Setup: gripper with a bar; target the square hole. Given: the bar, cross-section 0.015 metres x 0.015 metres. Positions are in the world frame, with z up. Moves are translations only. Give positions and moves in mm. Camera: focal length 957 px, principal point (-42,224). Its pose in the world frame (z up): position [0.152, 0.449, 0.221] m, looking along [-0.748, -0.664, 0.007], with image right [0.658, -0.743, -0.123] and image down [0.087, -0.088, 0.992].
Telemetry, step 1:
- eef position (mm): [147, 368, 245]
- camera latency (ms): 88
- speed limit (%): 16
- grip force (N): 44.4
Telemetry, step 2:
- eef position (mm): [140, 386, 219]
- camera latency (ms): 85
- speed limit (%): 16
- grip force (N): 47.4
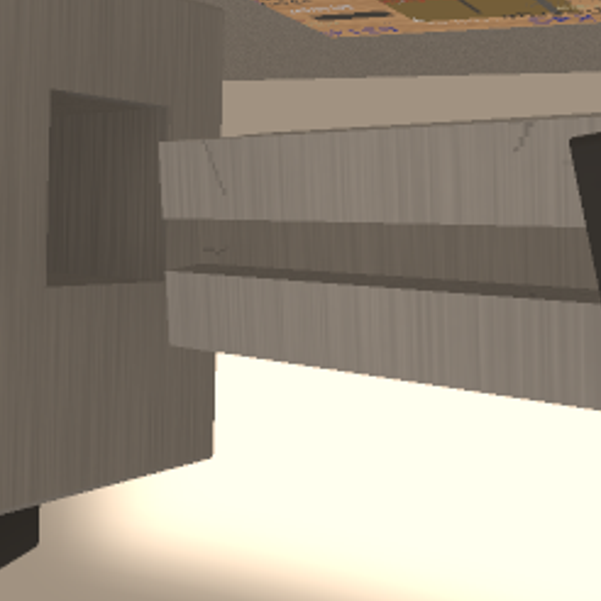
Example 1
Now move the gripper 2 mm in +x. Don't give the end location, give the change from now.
[2, 0, 0]
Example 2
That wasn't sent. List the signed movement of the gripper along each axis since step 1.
[-7, 18, -26]
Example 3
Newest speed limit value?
16%
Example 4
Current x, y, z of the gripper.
[140, 386, 219]
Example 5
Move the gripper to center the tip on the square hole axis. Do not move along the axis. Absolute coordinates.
[140, 388, 216]
